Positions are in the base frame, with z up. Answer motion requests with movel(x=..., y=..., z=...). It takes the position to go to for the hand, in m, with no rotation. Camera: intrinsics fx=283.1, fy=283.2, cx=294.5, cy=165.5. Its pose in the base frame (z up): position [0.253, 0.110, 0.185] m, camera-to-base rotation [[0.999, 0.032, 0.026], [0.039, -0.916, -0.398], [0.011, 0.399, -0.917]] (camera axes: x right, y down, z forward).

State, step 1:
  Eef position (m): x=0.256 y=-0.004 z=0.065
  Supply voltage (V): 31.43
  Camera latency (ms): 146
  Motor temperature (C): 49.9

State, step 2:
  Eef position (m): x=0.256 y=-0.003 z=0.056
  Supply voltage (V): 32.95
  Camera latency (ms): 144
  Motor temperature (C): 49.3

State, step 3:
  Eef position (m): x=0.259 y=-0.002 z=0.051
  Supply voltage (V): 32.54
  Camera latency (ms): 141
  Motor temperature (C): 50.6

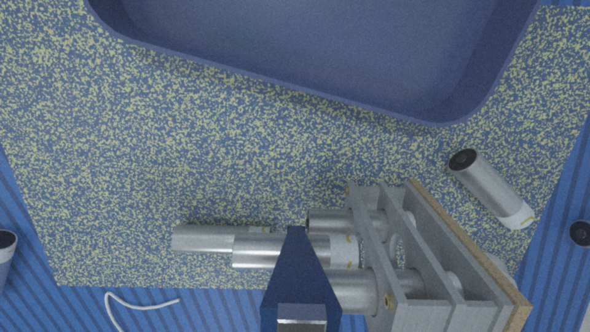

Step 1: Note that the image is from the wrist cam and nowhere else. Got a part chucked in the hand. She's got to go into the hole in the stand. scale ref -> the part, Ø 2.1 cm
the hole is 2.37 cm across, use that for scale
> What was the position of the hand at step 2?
x=0.256 y=-0.003 z=0.056

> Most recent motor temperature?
50.6 C

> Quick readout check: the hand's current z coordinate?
0.051
